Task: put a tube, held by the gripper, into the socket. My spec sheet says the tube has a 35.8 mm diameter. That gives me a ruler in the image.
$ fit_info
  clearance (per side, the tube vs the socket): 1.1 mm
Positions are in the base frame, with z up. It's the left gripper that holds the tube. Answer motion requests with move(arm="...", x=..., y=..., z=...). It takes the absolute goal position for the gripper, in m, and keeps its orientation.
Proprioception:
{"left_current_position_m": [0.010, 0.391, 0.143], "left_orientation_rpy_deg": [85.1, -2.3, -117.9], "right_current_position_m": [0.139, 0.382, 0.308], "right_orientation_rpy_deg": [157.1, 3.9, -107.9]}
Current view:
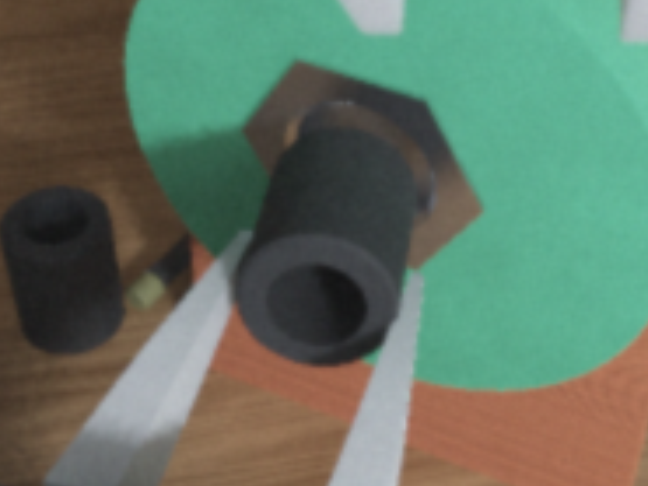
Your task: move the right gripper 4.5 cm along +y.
move(arm="right", x=0.139, y=0.427, z=0.308)
